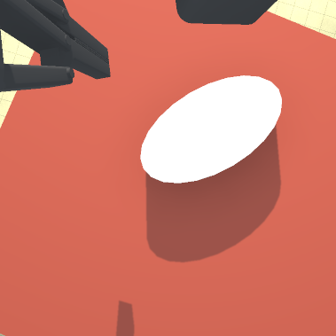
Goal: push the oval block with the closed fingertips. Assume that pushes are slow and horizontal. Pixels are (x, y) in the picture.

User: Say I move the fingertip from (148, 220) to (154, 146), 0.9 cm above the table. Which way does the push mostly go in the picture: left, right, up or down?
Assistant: up

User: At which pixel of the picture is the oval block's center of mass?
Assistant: (210, 131)

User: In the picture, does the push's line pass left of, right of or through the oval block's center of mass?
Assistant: Left of it

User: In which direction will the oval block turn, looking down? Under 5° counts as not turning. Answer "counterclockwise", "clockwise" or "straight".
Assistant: clockwise
